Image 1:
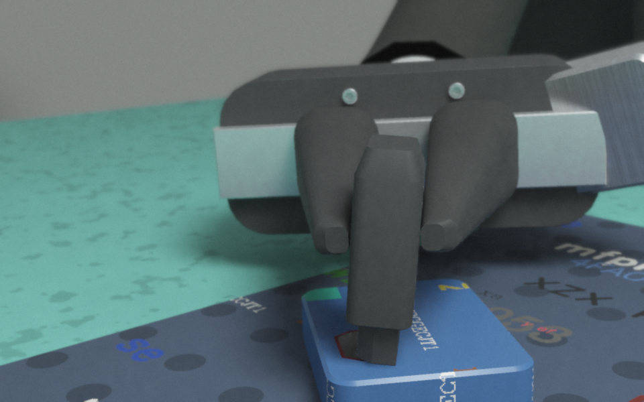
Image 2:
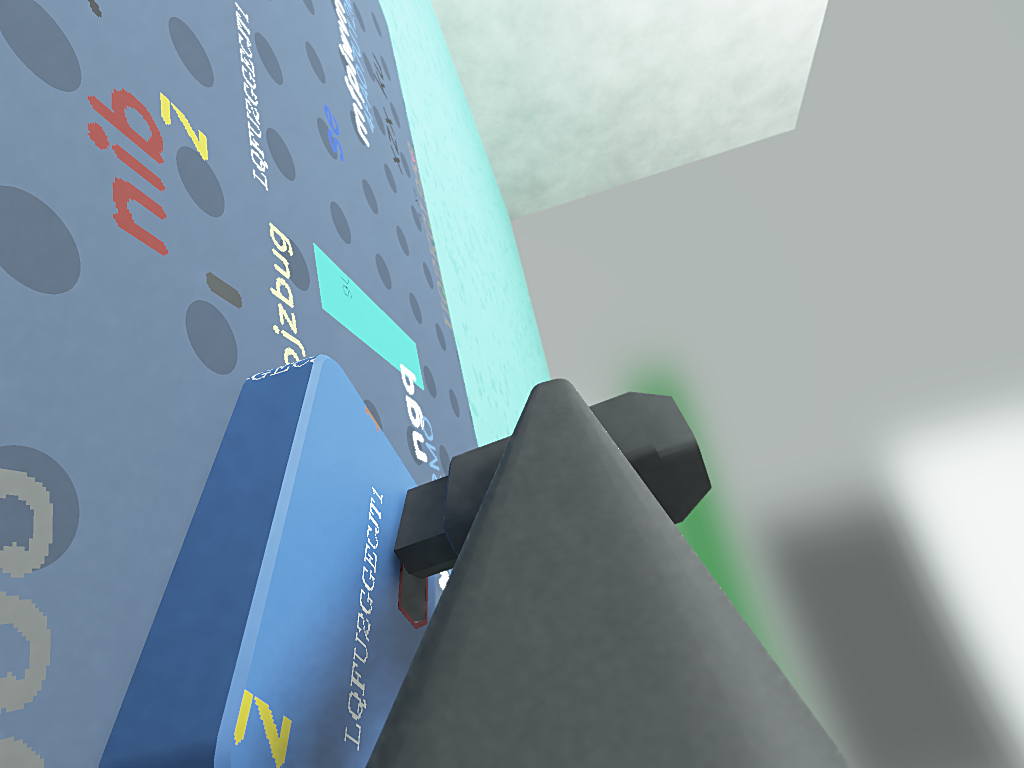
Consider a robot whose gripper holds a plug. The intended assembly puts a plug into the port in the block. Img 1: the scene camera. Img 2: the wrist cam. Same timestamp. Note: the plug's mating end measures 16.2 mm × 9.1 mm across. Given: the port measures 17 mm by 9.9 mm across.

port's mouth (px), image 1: (361, 344)
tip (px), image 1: (378, 349)
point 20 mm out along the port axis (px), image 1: (359, 265)
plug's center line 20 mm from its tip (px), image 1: (384, 269)
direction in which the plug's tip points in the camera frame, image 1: [-0.05, 0.96, 0.27]
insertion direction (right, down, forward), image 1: [0.04, 0.97, 0.24]
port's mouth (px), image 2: (414, 573)
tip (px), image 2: (412, 537)
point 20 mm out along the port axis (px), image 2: (527, 545)
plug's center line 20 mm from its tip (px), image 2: (519, 500)
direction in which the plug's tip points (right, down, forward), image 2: [-0.92, 0.35, 0.15]
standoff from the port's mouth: 1 mm
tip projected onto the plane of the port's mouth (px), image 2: (408, 538)
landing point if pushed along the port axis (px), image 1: (378, 352)
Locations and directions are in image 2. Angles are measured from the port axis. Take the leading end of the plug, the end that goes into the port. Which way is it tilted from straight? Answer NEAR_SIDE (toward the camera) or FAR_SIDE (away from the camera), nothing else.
FAR_SIDE
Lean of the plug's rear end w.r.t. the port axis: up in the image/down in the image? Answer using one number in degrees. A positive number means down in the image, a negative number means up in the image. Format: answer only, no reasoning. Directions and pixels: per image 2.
-4
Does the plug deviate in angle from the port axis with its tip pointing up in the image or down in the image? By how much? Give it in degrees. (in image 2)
4° down
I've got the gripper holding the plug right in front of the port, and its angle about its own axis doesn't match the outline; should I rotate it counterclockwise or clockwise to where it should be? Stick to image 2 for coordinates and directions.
Rotate it 15° counterclockwise.
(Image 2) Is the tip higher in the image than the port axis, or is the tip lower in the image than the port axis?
higher
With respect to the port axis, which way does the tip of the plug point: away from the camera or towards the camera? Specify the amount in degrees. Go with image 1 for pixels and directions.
1° away
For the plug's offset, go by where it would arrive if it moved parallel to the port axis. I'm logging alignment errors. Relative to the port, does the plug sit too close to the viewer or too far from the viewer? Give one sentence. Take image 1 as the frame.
It sits too close to the viewer.
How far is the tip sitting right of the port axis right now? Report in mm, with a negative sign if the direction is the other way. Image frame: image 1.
+4
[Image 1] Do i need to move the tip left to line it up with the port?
yes
